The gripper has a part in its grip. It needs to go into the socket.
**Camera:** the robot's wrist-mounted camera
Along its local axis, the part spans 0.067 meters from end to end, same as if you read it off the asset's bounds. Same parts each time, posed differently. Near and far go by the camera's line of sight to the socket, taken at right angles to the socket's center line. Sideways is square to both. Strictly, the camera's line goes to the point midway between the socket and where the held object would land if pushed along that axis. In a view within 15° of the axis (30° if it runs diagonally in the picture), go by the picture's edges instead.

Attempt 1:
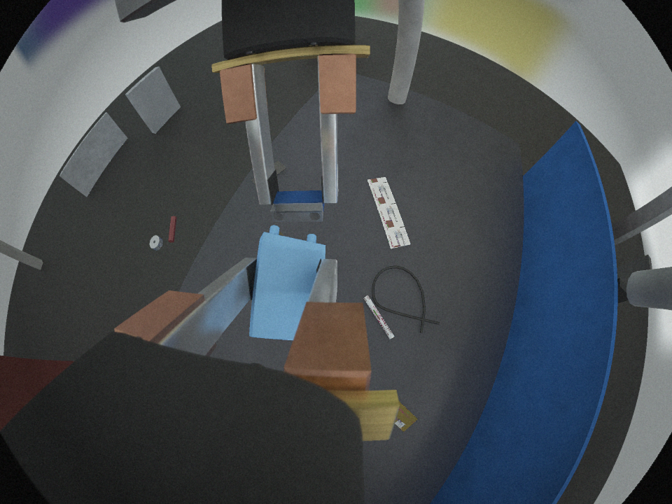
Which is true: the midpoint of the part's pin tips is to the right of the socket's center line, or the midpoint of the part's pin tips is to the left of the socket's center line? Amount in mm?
Right, 0.6 mm

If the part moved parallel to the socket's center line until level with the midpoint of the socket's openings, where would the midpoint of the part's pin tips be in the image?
(296, 218)

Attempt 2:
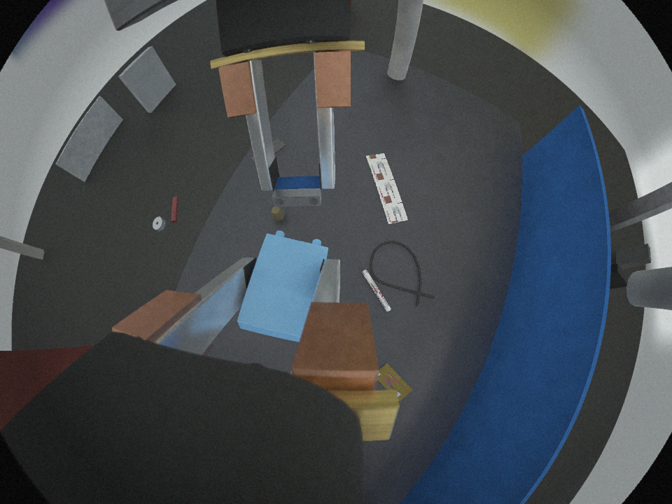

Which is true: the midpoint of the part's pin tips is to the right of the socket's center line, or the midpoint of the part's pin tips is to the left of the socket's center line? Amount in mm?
Right, 6.0 mm

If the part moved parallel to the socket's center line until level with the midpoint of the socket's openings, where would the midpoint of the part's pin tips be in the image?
(303, 207)

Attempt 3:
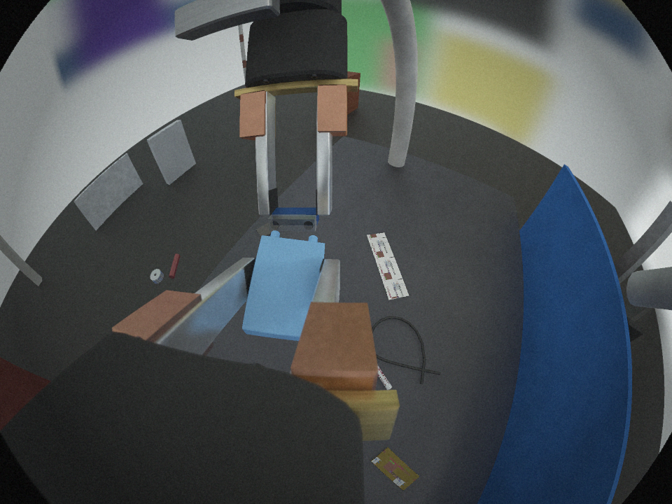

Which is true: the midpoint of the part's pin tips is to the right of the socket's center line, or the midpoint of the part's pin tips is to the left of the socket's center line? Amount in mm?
Right, 5.1 mm

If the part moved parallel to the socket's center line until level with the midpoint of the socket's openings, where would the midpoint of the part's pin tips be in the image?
(298, 225)

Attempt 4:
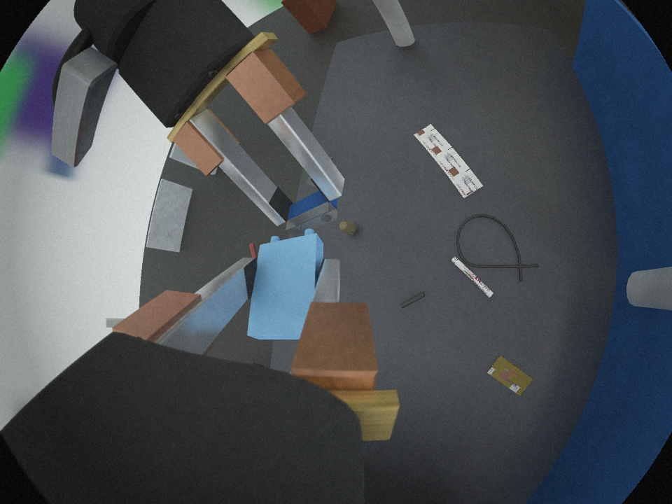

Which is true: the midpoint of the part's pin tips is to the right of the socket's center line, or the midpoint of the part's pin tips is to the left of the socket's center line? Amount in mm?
Left, 10.8 mm

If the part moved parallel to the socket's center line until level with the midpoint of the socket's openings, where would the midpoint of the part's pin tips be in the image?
(292, 230)

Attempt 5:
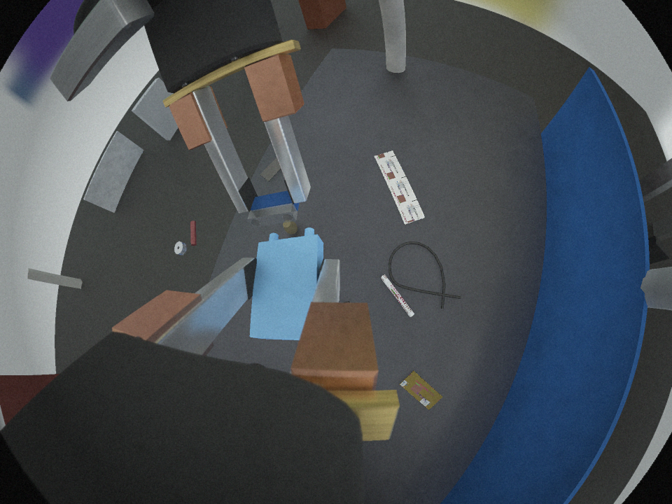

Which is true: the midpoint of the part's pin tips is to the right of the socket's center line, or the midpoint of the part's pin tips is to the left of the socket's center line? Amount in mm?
Right, 15.3 mm

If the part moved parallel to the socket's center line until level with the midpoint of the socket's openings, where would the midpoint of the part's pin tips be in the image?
(294, 217)

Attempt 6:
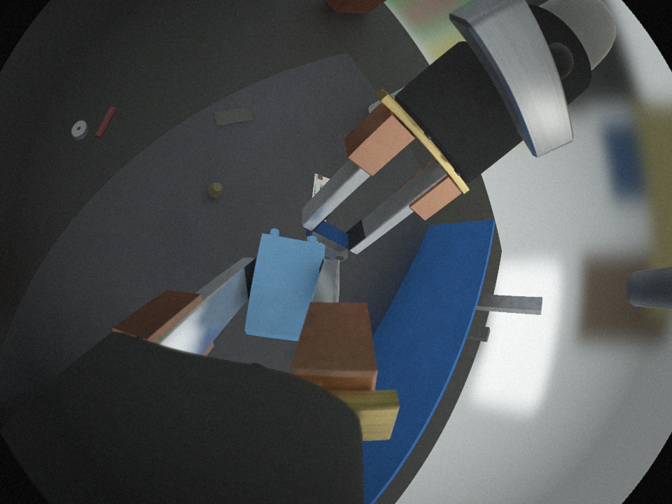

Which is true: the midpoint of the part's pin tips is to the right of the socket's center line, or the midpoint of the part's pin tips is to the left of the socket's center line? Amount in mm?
Left, 24.2 mm

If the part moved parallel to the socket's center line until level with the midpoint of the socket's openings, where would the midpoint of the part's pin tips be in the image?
(294, 230)

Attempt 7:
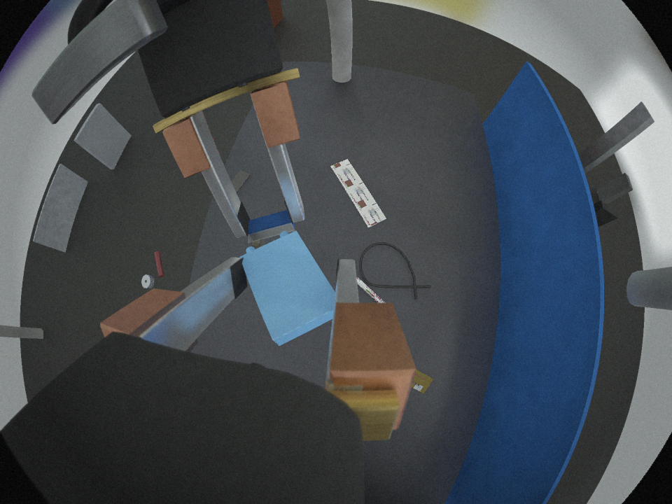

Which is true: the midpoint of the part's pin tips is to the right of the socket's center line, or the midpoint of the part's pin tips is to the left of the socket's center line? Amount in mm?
Left, 3.7 mm

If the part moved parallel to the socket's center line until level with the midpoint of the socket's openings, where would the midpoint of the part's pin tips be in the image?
(266, 233)

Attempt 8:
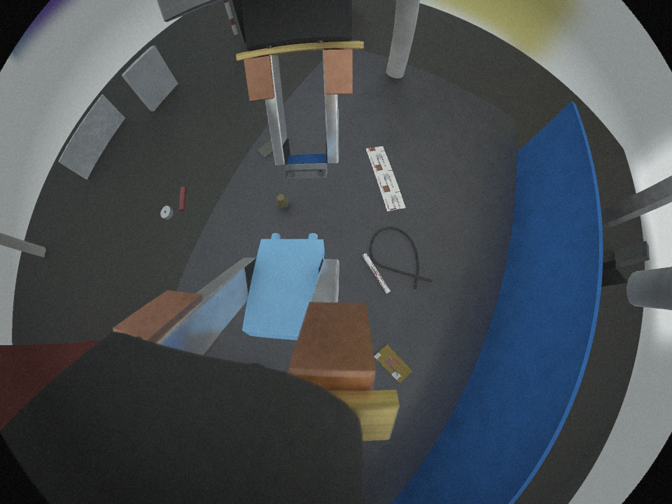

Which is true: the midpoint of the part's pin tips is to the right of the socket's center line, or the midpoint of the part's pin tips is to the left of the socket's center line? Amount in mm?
0.0 mm

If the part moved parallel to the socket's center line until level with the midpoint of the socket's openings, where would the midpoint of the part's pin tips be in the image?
(305, 173)
